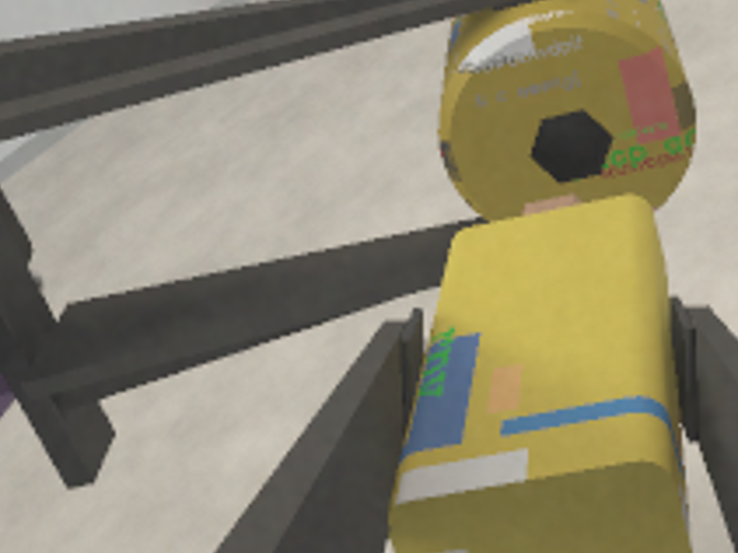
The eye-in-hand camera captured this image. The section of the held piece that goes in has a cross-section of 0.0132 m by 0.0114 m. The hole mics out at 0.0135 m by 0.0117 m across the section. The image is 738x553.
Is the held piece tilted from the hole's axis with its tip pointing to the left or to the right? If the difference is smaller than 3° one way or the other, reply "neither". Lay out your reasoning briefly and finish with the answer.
Tip at [560, 233]
50 mm back along its center line: [543, 481]
If it were straight, that would be at [579, 497]
The difference has a component of 34.4 px to the left
At about 10.33 px/mm, that's 34.4 / 10.33 = 3.3 mm
Its rear end leans asin(3.3 / 50) = 4° that way, so its tip points to the right
Answer: Right
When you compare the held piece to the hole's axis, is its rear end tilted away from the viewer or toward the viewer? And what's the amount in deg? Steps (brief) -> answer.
If it were straight, the held piece would be seen about 31° from end-on
It's seen about 29° from end-on
Its rear end leans 31 - 29 = 2° toward the viewer, so its tip points away from the viewer
Answer: 2° toward
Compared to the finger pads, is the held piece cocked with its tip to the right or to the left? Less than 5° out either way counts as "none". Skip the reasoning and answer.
none
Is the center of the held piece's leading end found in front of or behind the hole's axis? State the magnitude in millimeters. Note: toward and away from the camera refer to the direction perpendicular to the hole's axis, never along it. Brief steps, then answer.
Tip at [560, 233], hole at [571, 147]
Gap along the axis ≈ 28.6 mm
Pushed straight in, it lands at [553, 139]
Its miss has a component of 8.7 px toward the viewer
Scale that way ≈ 5.76 px/mm
Offset = 8.7 / 5.76 = 1.5 mm
Answer: 1.5 mm in front
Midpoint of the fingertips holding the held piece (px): [548, 355]
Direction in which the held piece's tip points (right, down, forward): [0.04, -0.41, 0.91]
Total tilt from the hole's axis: 5°
